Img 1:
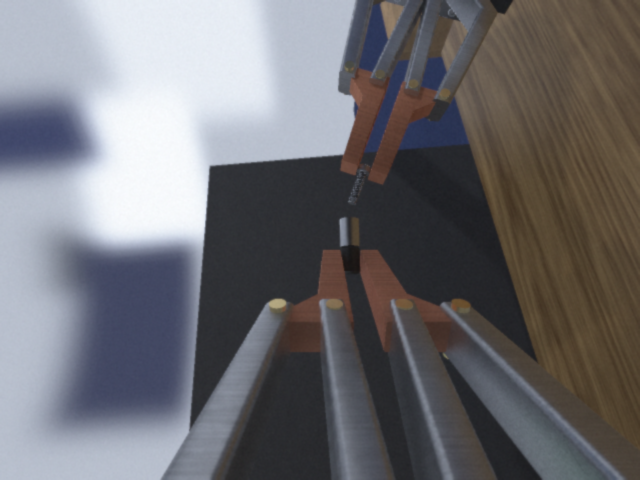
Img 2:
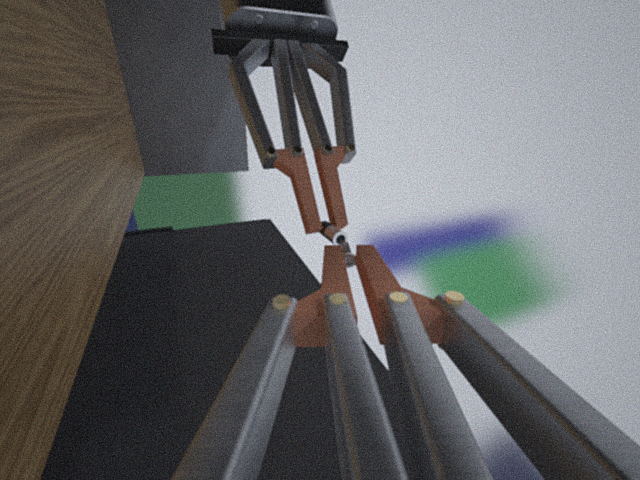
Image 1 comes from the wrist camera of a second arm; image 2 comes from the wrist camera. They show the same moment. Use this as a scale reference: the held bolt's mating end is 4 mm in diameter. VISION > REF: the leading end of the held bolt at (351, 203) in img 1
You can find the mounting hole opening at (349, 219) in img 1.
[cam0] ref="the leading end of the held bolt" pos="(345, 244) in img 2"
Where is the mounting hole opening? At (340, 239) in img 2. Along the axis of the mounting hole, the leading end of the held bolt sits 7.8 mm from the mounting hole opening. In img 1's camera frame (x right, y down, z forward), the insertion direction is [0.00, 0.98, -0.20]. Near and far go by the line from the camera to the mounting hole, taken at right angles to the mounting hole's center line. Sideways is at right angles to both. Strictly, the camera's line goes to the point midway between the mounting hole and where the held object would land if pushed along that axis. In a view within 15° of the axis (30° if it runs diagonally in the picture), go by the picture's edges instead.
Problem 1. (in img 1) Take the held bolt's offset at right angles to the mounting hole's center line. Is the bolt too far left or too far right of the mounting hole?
right
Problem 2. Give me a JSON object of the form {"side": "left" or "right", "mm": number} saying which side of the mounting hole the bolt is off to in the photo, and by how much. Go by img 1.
{"side": "right", "mm": 1.3}
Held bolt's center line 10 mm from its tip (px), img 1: (358, 183)
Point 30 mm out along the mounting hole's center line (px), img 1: (347, 158)
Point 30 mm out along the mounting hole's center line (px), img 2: (371, 261)
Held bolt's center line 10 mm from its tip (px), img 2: (347, 253)
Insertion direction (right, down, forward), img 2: [-0.36, -0.31, 0.88]
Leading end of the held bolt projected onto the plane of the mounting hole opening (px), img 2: (338, 239)
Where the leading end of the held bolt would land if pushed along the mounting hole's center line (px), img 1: (352, 219)
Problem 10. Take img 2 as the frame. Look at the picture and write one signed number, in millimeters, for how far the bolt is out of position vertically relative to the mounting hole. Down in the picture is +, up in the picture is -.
+0.8 mm
